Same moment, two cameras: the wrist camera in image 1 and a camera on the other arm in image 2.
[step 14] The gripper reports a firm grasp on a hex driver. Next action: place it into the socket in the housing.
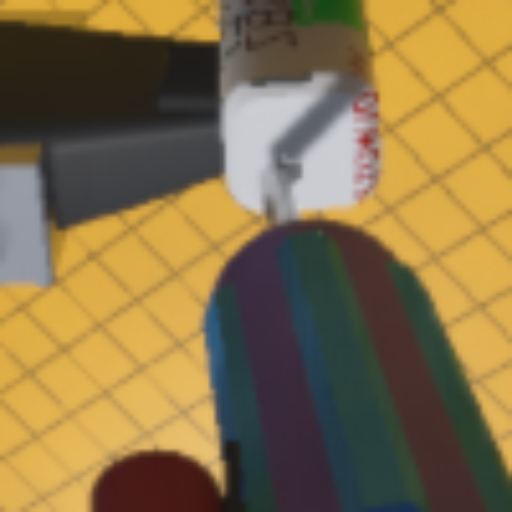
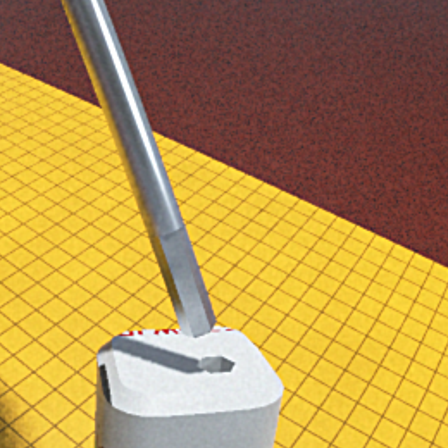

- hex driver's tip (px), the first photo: x=272, y=179
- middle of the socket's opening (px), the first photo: x=285, y=171
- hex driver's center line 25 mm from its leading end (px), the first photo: x=291, y=247
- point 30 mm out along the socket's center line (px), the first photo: x=298, y=354
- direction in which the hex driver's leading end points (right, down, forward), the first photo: [0.00, -0.26, 0.97]
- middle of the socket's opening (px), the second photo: x=216, y=364
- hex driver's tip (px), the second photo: x=200, y=329
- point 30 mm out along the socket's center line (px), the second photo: x=233, y=37
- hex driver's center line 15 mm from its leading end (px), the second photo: x=146, y=174
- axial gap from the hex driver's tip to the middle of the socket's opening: 0.0044 m
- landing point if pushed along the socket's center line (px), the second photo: x=196, y=373
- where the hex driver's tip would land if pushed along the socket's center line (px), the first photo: x=270, y=154
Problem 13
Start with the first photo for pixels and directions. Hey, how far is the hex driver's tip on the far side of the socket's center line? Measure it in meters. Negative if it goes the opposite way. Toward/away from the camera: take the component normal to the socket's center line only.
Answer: -0.0023
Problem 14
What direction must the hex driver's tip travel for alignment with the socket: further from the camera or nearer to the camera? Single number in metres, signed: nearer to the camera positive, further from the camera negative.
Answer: -0.0023
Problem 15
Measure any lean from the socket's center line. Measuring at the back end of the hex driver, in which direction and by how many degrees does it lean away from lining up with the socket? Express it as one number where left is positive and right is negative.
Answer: -3°
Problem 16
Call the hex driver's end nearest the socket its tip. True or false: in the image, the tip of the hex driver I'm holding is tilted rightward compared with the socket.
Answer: False
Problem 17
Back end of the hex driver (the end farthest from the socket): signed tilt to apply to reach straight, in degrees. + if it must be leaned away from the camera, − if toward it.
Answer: 20°
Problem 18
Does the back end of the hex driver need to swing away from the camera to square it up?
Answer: Yes
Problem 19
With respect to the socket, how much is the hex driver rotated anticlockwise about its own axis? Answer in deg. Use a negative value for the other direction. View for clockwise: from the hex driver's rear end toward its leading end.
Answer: -4
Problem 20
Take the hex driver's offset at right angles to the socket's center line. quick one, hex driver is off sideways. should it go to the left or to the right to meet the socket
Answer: to the right
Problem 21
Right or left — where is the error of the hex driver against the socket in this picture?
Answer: Left
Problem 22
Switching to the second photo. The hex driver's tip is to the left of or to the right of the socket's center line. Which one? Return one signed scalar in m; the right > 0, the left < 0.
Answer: -0.0018
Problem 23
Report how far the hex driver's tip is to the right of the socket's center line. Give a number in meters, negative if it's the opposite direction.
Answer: -0.0018
